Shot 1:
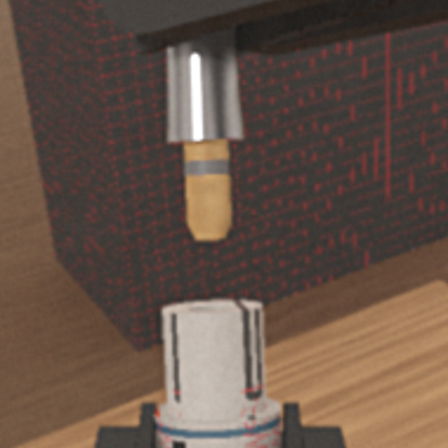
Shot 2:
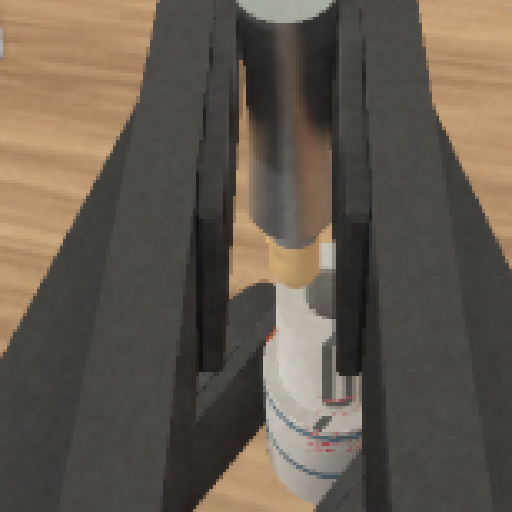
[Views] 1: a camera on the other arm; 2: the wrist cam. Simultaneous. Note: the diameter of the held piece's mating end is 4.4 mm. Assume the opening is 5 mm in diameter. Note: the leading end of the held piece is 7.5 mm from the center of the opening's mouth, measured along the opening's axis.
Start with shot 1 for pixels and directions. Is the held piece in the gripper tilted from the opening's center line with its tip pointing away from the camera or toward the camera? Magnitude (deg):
0 degrees
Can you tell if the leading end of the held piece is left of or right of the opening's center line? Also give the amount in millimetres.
Right, 0.1 mm
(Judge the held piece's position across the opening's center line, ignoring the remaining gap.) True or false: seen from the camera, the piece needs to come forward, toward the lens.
False
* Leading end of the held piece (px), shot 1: (210,238)
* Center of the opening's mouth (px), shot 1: (212,307)
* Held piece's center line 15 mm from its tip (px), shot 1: (203,89)
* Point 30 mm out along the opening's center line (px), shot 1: (199,22)
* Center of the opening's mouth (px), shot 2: (333,292)
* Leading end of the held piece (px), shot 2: (295,274)
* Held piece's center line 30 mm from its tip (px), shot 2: (287,24)
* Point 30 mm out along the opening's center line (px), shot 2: (330,61)
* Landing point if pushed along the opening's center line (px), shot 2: (297,326)
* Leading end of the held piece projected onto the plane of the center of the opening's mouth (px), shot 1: (213,312)
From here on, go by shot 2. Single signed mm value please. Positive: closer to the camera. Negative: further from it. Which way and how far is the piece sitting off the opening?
3.2
